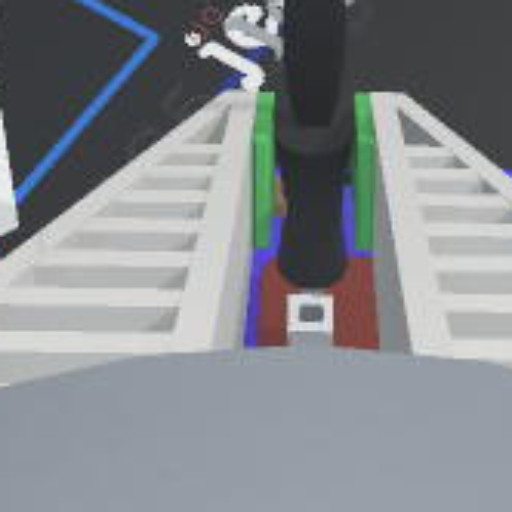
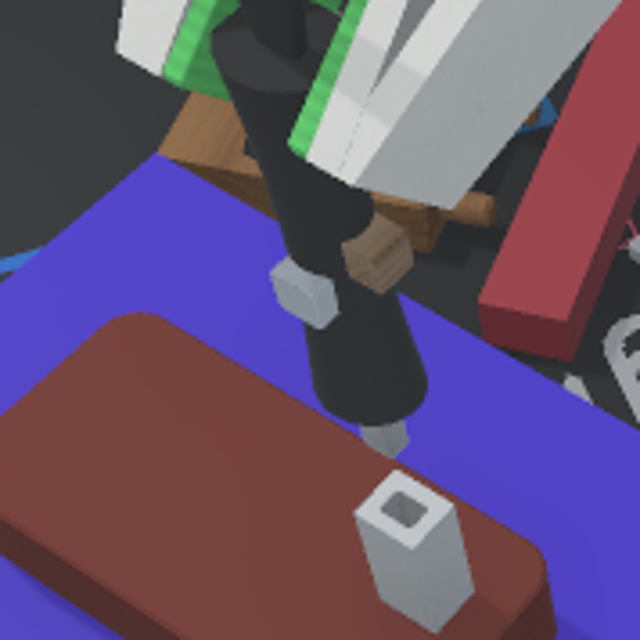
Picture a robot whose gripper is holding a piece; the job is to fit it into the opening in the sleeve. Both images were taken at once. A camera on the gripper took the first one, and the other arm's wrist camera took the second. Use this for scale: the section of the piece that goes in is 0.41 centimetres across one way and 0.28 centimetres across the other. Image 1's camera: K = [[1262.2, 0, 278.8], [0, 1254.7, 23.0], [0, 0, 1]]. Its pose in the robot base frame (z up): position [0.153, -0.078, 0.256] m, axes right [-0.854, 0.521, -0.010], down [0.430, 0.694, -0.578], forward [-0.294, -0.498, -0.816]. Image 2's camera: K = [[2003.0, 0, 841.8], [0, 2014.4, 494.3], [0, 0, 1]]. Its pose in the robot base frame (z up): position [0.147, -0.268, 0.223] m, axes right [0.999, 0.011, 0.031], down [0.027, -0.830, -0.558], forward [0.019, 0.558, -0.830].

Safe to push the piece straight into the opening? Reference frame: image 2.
Yes. It's lined up and straight, so guide it straight in.
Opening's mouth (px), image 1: (310, 313)
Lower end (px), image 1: (312, 286)
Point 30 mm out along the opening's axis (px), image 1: (312, 239)
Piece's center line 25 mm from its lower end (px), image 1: (312, 220)
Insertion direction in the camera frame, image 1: [0.01, 0.58, 0.82]
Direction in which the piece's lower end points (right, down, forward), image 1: [0.02, 0.58, 0.82]
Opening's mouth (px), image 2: (404, 508)
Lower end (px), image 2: (386, 442)
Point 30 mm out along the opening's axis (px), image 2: (356, 331)
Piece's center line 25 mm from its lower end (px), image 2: (344, 283)
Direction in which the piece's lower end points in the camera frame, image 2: [-0.04, 0.55, 0.83]
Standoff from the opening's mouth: 11.9 mm
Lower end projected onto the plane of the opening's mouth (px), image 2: (404, 507)
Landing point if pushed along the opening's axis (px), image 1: (311, 313)

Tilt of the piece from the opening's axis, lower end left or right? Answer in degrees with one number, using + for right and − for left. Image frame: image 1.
0
